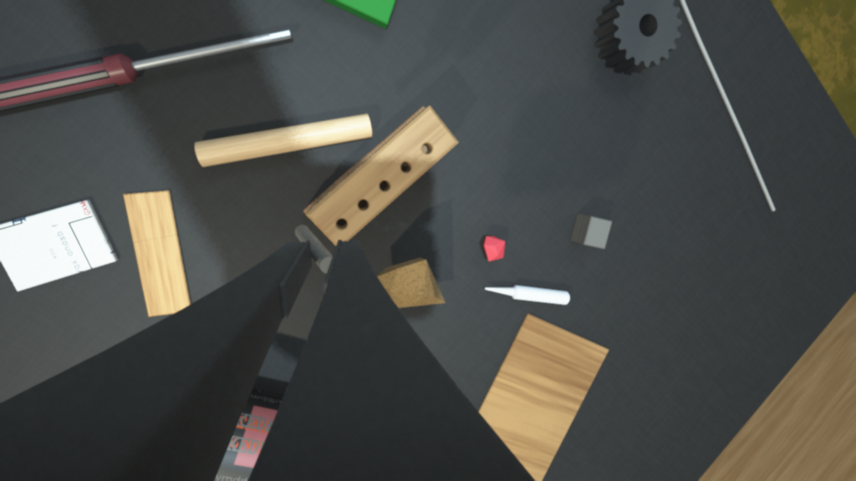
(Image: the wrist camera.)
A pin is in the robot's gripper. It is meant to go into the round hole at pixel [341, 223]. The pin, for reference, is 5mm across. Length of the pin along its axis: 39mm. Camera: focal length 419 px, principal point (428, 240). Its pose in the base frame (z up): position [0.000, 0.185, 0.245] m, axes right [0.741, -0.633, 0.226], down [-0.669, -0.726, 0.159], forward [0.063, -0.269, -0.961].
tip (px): (302, 231)
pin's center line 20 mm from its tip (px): (314, 246)
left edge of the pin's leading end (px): (294, 232)
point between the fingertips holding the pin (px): (325, 252)
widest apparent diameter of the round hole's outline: 11 px
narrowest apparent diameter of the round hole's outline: 11 px
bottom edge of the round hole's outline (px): (342, 229)
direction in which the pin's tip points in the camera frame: [-0.45, -0.26, 0.85]
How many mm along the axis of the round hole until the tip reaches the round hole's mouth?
Hard to tell from nearly end-on: probably 32 to 54 mm. A look from the side would settle it.
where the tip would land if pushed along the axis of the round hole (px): (308, 217)
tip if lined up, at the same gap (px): (345, 240)
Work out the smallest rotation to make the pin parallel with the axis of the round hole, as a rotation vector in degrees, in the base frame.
[-14, -6, 0]
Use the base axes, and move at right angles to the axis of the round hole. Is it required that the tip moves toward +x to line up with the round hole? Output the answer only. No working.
yes
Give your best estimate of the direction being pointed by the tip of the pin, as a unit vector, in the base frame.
[-0.11, 0.24, -0.96]
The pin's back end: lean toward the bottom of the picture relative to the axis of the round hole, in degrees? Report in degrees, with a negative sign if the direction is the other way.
6.7
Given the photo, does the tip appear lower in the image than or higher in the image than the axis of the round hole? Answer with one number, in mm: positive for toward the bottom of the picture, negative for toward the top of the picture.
-4
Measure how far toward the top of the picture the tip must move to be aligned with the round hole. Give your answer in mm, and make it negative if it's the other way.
-4
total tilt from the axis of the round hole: 15.4 degrees
